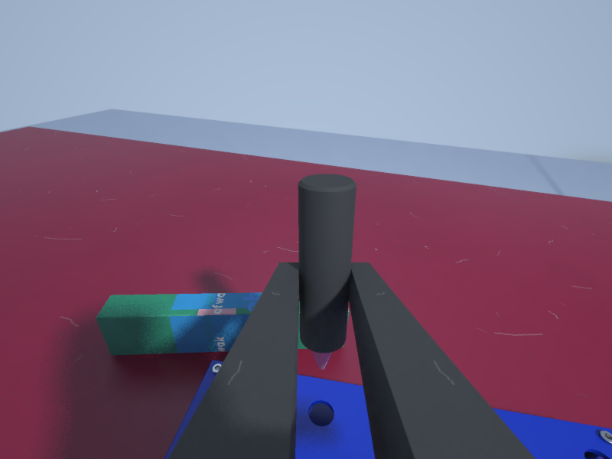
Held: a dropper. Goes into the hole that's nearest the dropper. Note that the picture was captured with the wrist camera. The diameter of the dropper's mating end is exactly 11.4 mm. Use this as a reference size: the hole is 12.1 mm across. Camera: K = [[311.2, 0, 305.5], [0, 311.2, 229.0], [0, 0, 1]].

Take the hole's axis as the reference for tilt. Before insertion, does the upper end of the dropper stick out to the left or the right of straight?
left
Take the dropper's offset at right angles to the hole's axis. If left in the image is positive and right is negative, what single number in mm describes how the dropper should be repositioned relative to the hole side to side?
-2.1 mm
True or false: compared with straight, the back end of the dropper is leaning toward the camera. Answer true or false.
false
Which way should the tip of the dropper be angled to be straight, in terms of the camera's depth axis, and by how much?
Away from the camera, 5.8°
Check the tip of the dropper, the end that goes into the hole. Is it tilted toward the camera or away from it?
Toward the camera
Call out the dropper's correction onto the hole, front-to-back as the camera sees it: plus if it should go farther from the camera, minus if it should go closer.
+1.5 mm
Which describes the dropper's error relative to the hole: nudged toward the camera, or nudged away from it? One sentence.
It's nudged toward the camera.
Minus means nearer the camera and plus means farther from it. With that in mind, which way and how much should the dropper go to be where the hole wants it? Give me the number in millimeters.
+1.5 mm
